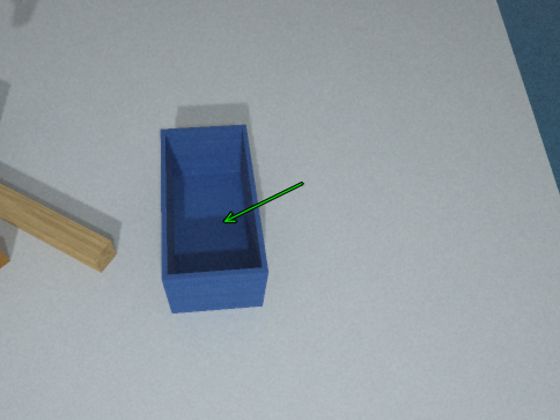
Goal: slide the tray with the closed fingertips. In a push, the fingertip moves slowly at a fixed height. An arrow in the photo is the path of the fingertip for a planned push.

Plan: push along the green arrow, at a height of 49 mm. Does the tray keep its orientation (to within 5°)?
No.
